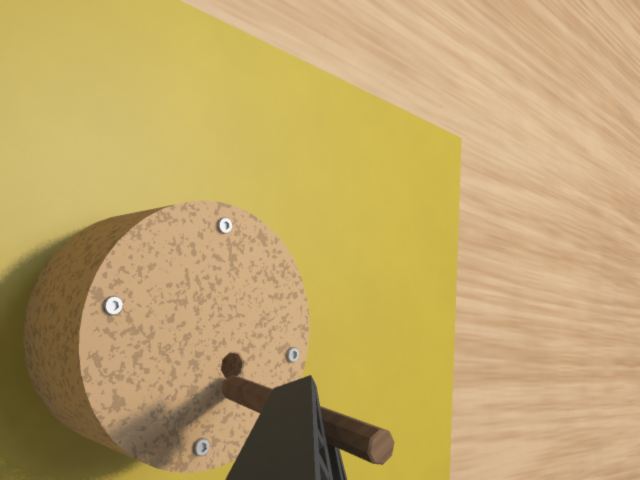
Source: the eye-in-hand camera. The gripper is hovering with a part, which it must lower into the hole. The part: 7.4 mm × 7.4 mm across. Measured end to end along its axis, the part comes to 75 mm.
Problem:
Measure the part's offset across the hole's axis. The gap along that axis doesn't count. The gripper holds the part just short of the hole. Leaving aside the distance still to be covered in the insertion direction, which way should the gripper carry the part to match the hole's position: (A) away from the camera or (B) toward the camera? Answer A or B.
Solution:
A
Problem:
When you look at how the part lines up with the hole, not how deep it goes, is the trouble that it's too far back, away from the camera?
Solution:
No
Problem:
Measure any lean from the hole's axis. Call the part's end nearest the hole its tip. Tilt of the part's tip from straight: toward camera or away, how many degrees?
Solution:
Away, 9°
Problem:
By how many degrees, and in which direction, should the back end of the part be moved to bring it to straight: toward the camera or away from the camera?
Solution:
9°, away from the camera
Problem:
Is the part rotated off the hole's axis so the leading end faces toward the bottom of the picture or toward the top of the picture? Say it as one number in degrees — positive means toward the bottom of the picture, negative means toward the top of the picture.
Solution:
-4
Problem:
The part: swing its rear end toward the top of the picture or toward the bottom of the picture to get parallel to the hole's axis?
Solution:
Up
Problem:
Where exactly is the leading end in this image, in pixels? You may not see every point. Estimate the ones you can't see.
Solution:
(231, 387)
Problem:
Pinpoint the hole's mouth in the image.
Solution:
(232, 366)
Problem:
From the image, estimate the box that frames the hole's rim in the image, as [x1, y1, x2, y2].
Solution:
[221, 352, 243, 379]
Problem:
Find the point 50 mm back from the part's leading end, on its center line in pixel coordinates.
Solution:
(318, 421)
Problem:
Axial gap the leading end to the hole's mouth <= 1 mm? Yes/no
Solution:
No
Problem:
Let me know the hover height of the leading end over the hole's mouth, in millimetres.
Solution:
4 mm
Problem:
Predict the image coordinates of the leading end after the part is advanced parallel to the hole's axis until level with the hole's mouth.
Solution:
(224, 385)
